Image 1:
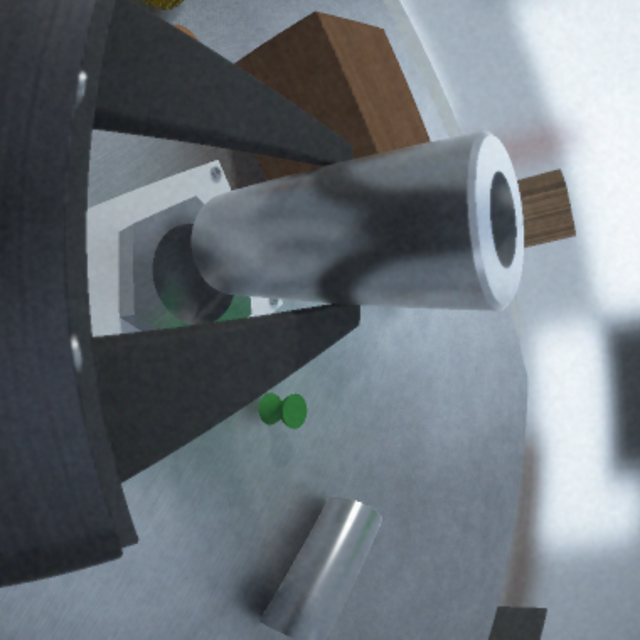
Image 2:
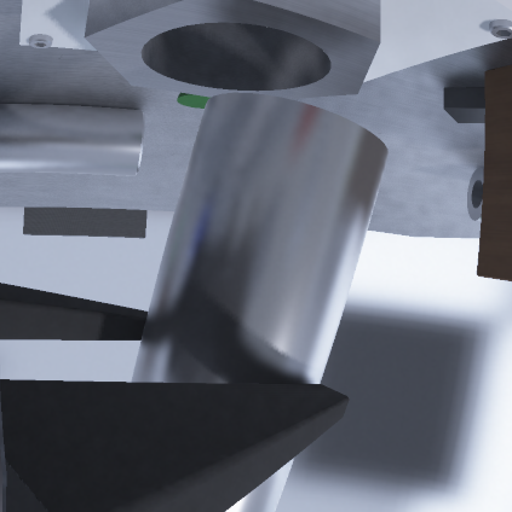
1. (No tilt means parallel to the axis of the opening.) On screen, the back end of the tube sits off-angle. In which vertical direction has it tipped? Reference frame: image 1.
Down

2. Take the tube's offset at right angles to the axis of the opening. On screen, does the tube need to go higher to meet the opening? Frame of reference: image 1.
No

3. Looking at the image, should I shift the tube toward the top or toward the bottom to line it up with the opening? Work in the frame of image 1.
Shift it toward the bottom of the image.

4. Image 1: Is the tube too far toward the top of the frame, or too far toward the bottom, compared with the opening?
Too far toward the top

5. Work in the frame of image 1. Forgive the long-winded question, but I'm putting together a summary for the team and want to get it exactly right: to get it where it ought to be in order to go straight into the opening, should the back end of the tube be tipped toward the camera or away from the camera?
Away

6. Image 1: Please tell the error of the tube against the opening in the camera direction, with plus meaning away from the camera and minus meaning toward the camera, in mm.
+12 mm

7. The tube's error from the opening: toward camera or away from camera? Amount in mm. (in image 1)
Away from camera, 12 mm.

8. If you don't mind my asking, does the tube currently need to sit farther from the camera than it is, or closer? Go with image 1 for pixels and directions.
closer
